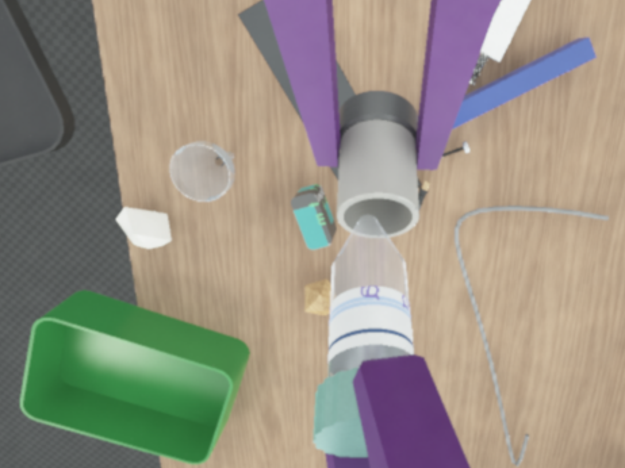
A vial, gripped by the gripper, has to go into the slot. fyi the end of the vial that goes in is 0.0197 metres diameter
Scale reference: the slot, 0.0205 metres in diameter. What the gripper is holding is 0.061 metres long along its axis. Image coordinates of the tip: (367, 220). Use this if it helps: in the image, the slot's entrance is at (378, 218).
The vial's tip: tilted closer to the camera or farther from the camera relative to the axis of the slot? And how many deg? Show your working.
If it were straight, the vial would be seen about 57° from end-on
It's seen about 48° from end-on
Its back end leans 57 - 48 = 9° closer to the camera, so its tip points farther from the camera
Answer: 9° farther
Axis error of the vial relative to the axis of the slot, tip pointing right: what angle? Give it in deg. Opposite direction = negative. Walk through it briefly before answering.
Tip at (367, 220)
30 mm back along its center line: (370, 308)
If it were straight, that would be at (366, 317)
The difference has a component of 3.6 px right
At about 3.93 px/mm, that's 3.6 / 3.93 = 0.9 mm
Its back end leans asin(0.9 / 30) = 2° that way, so its tip points left
Answer: -2
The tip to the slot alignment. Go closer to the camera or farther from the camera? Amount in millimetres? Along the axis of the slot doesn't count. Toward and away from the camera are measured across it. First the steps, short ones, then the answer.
Tip at (367, 220), slot at (378, 218)
Gap along the axis ≈ 1.3 mm
Pushed straight in, it lands at (367, 216)
Its miss has a component of 1.3 px closer to the camera
Scale that way ≈ 1.83 px/mm
Offset = 1.3 / 1.83 = 0.7 mm
Answer: 0.7 mm farther
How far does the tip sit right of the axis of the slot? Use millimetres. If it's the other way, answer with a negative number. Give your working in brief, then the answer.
Tip at (367, 220), slot at (378, 218)
Gap along the axis ≈ 1.3 mm
Pushed straight in, it lands at (367, 216)
Its miss has a component of 10.3 px left
Scale that way ≈ 3.39 px/mm
Offset = 10.3 / 3.39 = 3.0 mm
Answer: -3.0
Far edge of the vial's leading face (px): (368, 225)
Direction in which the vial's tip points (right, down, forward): [-0.09, -0.73, 0.68]
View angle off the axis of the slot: 57°
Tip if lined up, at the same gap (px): (378, 221)
